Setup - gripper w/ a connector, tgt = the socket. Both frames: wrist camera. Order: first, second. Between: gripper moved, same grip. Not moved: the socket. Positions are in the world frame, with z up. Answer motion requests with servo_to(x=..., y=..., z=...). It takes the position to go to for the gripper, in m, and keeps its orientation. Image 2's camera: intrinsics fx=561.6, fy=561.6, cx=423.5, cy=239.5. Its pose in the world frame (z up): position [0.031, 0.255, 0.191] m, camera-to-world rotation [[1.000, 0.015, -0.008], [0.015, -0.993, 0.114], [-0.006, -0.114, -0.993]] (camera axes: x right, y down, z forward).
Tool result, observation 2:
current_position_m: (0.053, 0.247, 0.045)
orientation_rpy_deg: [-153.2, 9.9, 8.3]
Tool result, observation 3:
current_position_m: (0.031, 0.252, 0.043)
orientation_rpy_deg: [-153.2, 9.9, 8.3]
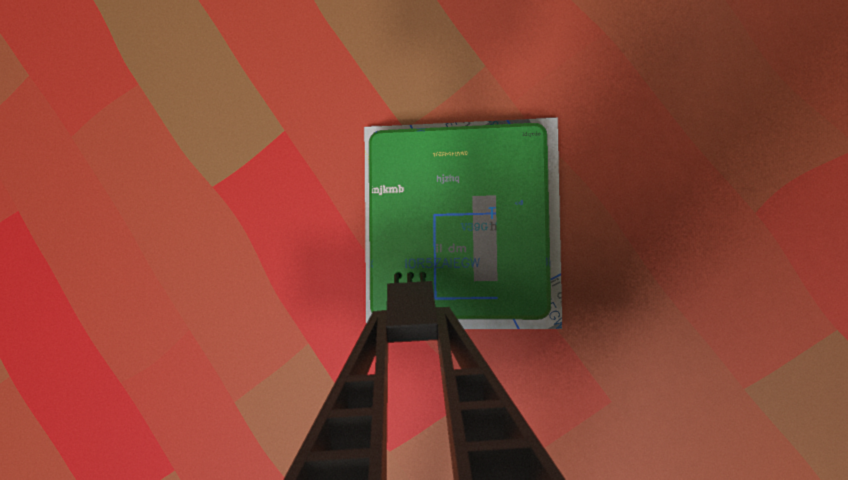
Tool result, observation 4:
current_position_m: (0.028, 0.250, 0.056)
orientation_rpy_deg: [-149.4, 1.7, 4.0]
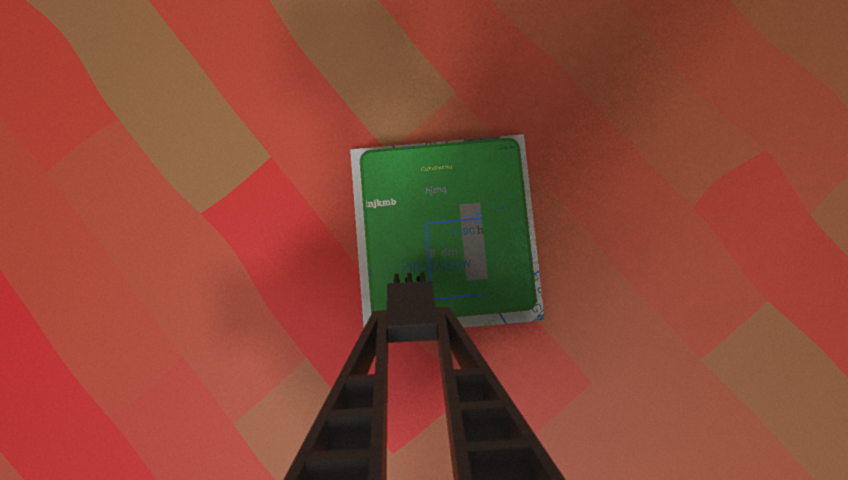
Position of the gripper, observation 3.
(0.031, 0.252, 0.043)
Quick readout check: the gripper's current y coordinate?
0.250 m
